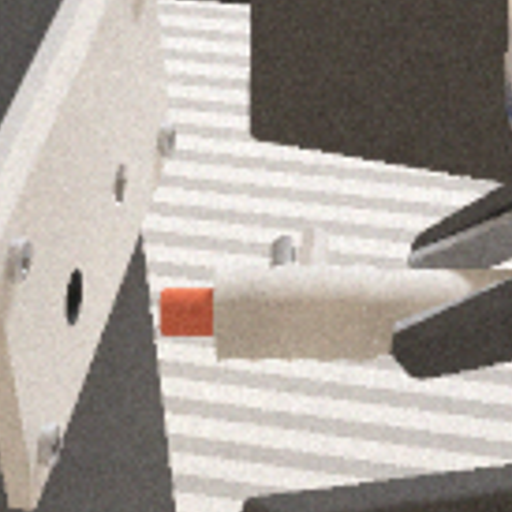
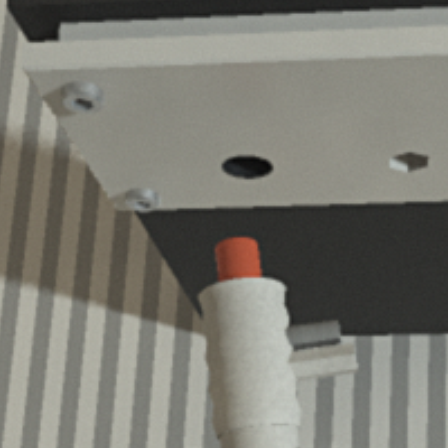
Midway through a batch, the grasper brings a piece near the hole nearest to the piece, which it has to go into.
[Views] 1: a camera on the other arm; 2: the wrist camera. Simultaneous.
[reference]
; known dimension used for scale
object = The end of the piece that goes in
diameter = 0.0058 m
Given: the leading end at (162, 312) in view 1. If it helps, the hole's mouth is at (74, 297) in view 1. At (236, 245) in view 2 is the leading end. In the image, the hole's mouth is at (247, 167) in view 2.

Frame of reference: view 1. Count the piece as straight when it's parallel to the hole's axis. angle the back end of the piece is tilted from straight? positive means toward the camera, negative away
-5°
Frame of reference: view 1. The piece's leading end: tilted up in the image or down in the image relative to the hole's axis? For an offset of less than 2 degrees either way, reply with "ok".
Down
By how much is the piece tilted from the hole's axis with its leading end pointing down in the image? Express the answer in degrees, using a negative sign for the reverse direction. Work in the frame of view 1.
5
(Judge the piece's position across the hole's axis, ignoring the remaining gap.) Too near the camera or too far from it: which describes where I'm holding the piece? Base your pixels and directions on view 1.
Too near the camera.
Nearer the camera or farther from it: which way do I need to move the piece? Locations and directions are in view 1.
Farther from it.
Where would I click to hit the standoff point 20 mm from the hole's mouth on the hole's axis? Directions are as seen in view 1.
(231, 311)
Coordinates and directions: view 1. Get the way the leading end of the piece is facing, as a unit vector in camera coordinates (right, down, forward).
[-1.00, 0.01, 0.08]
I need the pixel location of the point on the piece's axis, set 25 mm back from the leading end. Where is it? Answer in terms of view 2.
(257, 422)
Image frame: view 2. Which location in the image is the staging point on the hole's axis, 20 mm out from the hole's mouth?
(245, 303)
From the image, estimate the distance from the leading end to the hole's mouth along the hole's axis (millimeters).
11.6 mm
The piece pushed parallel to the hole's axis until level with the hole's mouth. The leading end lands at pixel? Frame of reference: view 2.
(237, 167)
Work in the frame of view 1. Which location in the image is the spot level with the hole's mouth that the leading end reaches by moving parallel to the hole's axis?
(71, 304)
